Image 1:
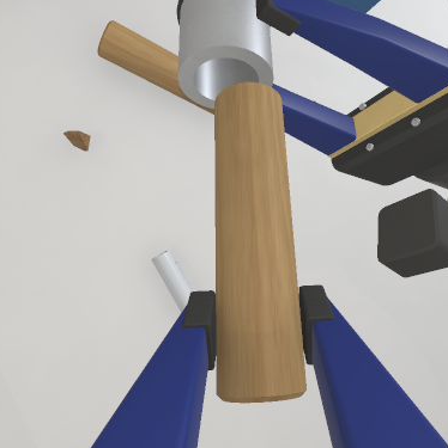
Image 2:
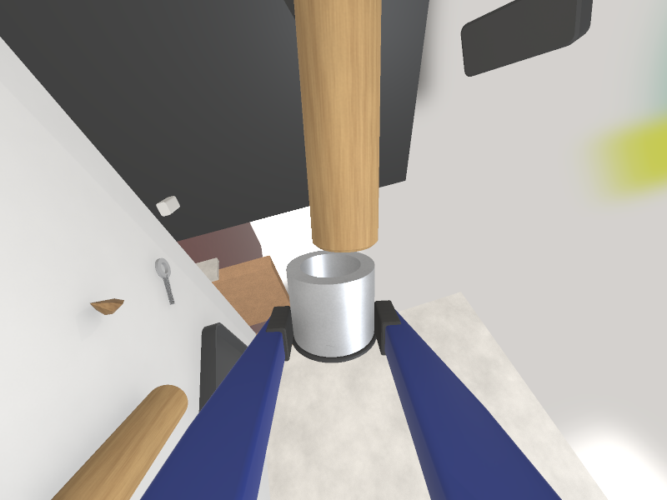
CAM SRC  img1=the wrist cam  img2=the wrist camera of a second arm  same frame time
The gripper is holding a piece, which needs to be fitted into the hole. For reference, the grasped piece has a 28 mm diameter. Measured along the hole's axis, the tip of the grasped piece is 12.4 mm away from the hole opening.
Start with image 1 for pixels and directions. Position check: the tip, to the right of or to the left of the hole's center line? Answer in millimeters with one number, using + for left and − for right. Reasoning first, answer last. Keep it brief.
Tip at [248, 101], hole at [226, 81]
Gap along the axis ≈ 12.4 mm
Pushed straight in, it lands at [247, 78]
Its miss has a component of 20.9 px right
Scale that way ≈ 2.32 px/mm
Offset = 20.9 / 2.32 = 9.0 mm
So: -9.0
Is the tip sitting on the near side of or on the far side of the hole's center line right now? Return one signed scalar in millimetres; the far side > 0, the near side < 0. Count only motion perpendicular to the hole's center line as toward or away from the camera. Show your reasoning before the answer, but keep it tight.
Image 1: tip at [248, 101], hole at [226, 81]
Image 2: tip at [345, 242], hole at [330, 264]
Let g be the gap along the axis, d the offset away from image 1's camera, and s the offset to the right in image 1
s ≈ 9.0 mm
In image 1 it looks 8.0 mm out along the axis: 0.77 g + 0.64 d - 0.02 s = 8.0
In image 2 it looks 9.0 mm out along the axis: 0.92 g - 0.21 d - 0.32 s = 9.0
Solving: g = 12.4 mm, d = -2.2 mm
So: -2.2
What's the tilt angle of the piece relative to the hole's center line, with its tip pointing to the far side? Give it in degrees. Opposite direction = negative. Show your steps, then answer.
Tip at [248, 101]
50 mm back along its center line: [253, 213]
If it were straight, that would be at [253, 213]
The difference has a component of 0.0 px to the far side
At about 0.93 px/mm, that's 0.0 / 0.93 = 0.0 mm
Its tail end leans asin(0.0 / 50) = 0° that way
So: 0
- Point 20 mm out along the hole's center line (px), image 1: [227, 120]
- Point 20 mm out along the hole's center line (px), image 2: [328, 222]
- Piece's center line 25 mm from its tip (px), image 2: [343, 182]
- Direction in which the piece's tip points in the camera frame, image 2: [0.04, 0.94, 0.34]
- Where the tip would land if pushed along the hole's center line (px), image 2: [345, 269]
